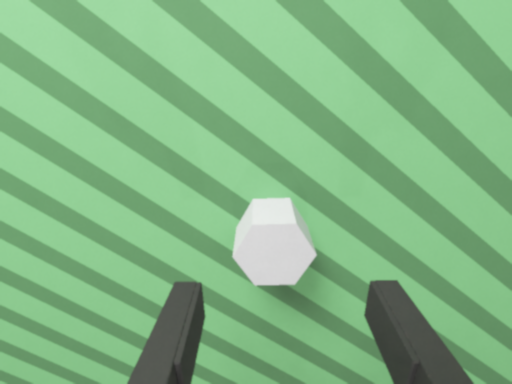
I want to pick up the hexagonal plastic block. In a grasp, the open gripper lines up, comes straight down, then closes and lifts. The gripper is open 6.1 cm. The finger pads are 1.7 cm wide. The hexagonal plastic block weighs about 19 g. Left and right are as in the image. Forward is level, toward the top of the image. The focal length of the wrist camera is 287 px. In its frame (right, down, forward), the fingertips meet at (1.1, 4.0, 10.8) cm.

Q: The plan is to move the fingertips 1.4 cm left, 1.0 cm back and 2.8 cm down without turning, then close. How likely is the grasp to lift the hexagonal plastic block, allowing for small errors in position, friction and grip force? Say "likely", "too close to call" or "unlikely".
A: too close to call
